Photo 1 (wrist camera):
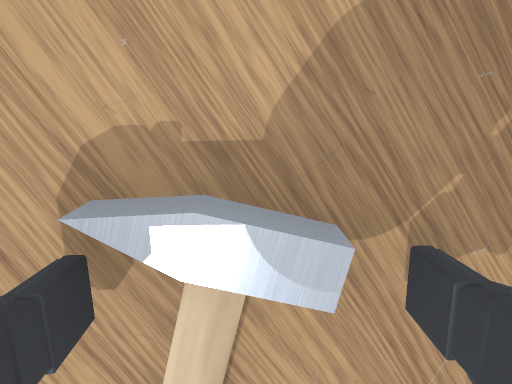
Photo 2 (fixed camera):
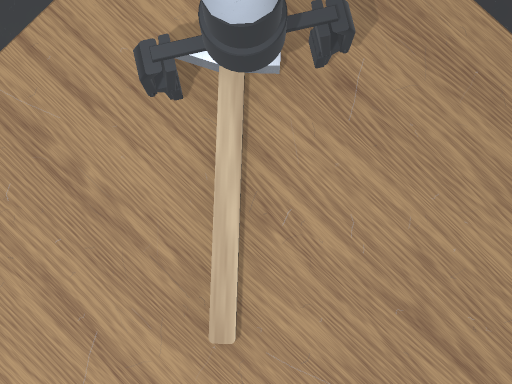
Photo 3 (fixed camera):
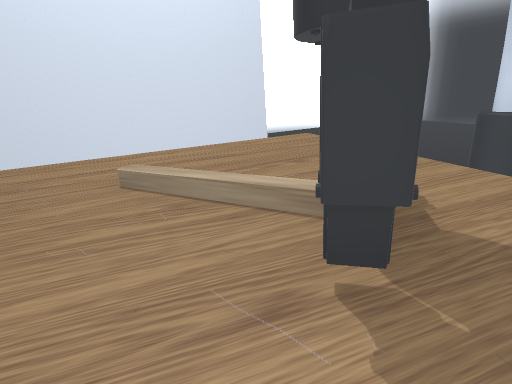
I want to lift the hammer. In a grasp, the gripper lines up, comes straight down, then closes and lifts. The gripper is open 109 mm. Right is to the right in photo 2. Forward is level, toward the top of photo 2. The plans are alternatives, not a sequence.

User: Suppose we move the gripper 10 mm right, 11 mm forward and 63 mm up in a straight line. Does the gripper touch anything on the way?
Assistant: No

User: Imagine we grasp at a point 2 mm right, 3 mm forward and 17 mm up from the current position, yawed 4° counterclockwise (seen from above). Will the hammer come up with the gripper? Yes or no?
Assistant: No

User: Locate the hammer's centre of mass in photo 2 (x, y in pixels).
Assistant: [235, 75]

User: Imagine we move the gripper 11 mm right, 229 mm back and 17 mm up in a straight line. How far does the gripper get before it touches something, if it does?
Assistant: All the way

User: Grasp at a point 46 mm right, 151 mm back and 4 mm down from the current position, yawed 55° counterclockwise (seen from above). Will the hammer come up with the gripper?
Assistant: No

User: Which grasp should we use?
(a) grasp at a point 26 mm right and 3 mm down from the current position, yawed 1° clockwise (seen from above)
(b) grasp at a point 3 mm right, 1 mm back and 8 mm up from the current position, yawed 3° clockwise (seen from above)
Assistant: (a)
